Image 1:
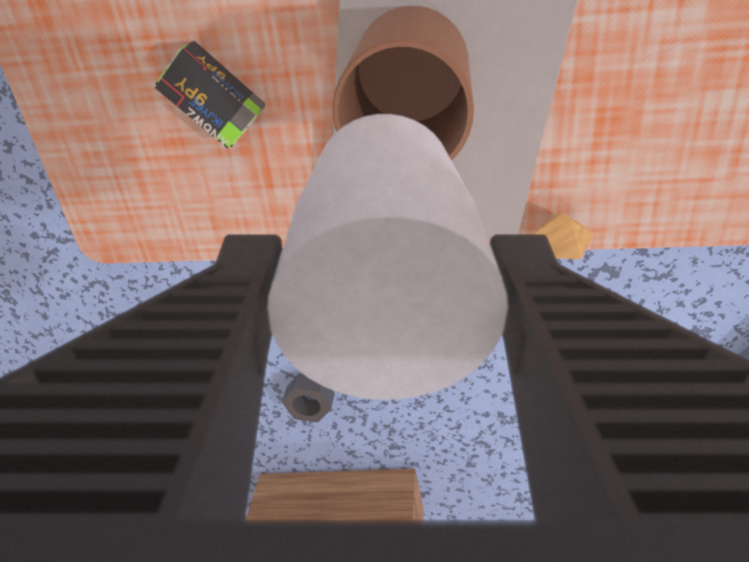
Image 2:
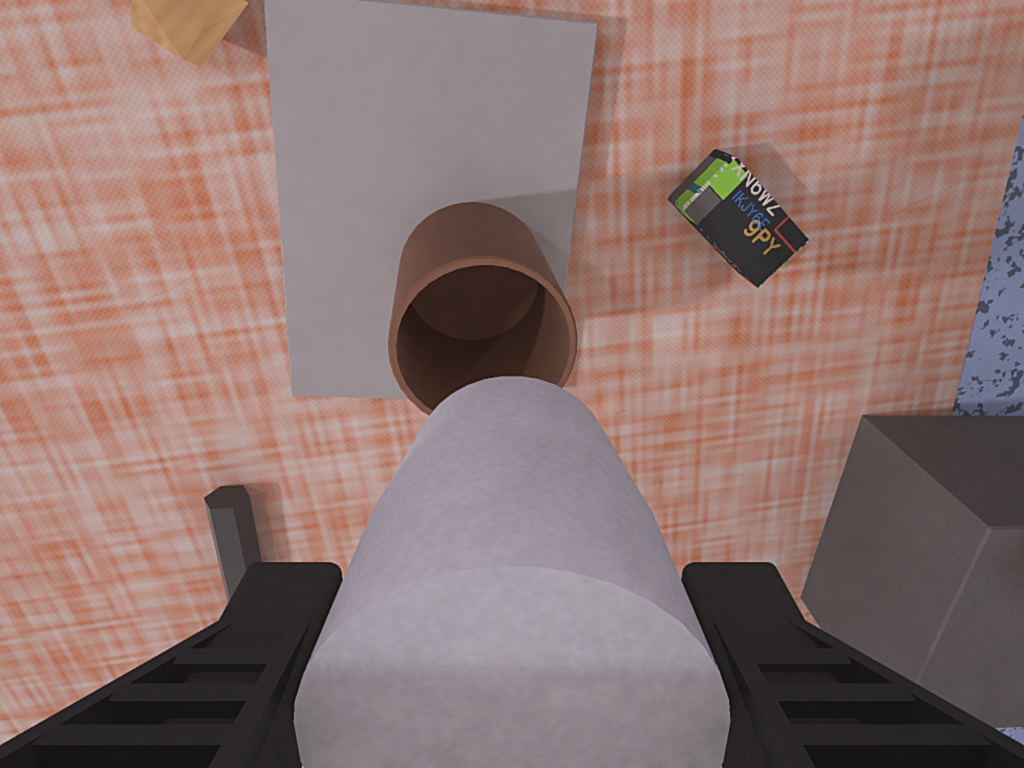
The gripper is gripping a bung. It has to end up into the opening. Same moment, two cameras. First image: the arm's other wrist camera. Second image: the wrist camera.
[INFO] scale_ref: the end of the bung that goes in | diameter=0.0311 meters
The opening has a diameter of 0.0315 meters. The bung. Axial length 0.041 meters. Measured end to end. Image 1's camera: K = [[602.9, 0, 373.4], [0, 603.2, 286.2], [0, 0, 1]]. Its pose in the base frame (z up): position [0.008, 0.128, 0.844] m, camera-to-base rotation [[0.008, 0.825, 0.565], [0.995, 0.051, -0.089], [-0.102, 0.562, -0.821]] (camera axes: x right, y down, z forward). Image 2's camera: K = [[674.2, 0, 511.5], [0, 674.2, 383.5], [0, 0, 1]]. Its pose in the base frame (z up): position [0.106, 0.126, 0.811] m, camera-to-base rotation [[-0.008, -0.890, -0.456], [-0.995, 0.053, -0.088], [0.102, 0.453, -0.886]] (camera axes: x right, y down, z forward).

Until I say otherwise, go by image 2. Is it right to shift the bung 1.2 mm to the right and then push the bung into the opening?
No. That move goes the wrong way. Swing the bung's tail end 5 degrees to the right and 4 degrees further from the camera, pivoting on its leading end. Shift the bung 1.2 mm to the left. Then guide it straight in.
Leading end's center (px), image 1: (383, 178)
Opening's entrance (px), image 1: (402, 114)
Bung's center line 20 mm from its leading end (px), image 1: (385, 236)
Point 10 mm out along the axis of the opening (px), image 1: (399, 128)
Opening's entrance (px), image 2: (484, 349)
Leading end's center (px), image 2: (512, 465)
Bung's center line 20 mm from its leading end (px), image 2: (512, 563)
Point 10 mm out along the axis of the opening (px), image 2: (488, 373)
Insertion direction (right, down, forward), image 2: [-0.10, -0.45, 0.89]
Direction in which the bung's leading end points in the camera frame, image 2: [0.00, -0.40, 0.92]
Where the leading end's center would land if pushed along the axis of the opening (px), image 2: (490, 349)
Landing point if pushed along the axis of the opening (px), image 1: (397, 114)
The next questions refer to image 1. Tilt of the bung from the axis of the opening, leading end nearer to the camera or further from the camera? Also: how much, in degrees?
3 degrees nearer
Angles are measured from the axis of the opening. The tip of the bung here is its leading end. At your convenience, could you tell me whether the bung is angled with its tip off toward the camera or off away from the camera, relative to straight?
Toward
